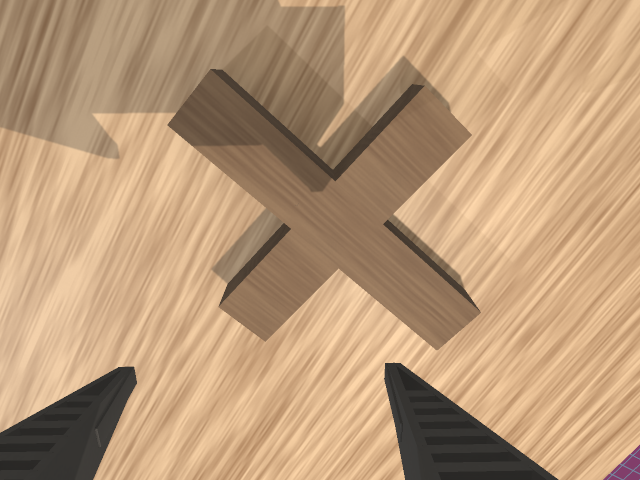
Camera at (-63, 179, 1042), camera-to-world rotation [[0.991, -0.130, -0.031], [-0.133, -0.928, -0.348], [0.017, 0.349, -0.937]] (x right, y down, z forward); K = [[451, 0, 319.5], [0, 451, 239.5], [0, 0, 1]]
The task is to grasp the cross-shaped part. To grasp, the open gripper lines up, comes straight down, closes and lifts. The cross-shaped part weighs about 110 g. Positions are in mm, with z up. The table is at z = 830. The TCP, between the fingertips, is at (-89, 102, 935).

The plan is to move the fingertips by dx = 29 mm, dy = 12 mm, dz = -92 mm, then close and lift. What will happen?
It's held firmly, and lifts cleanly.
